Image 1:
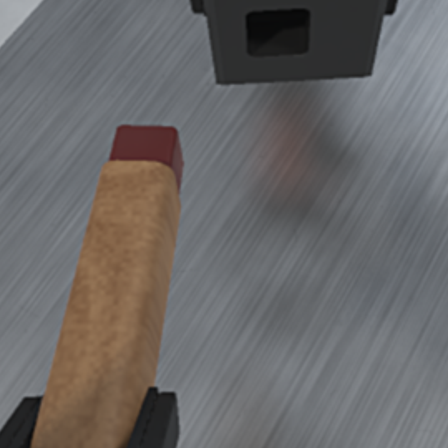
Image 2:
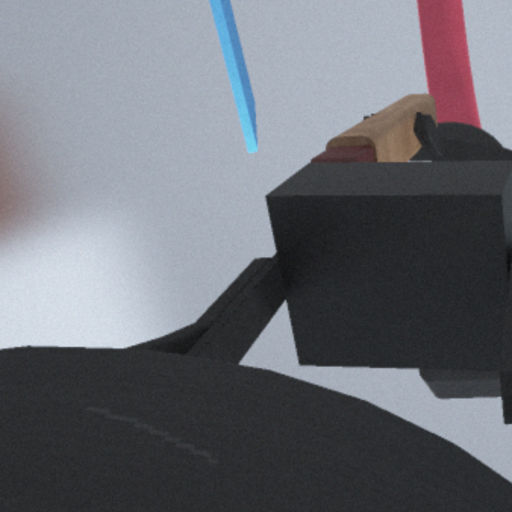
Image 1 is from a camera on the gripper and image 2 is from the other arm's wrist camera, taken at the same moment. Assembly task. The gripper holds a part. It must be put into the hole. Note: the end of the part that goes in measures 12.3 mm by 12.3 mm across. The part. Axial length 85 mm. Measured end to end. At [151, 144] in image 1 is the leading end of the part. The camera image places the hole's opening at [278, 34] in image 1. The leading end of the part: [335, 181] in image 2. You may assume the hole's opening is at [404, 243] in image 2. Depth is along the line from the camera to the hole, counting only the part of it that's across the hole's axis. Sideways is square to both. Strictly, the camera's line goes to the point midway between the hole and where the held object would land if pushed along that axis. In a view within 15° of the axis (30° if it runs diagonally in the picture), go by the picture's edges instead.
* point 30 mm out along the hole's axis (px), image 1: [286, 147]
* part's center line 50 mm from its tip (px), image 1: [103, 389]
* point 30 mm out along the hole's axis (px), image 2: [445, 179]
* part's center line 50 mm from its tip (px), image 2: [394, 134]
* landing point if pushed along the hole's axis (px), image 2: [273, 237]
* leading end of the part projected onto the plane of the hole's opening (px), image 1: [157, 46]
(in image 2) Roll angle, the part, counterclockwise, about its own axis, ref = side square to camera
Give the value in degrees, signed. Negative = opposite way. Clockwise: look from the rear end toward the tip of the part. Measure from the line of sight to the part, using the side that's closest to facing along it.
+34
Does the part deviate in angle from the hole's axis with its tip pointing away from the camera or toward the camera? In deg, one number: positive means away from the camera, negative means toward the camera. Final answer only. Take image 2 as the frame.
-8
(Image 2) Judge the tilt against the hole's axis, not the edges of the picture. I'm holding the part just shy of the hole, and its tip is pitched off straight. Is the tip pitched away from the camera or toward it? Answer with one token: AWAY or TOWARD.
TOWARD
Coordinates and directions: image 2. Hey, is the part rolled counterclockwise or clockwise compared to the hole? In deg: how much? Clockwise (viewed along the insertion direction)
clockwise, 1 deg
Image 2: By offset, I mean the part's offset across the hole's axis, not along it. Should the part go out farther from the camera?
No
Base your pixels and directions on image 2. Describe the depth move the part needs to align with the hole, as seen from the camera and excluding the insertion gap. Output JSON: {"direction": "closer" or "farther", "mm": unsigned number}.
{"direction": "closer", "mm": 17.9}
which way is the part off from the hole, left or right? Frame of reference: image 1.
left
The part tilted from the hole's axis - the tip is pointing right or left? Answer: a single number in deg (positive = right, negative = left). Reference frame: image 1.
+5
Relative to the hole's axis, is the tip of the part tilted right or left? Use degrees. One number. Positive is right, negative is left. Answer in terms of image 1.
+5
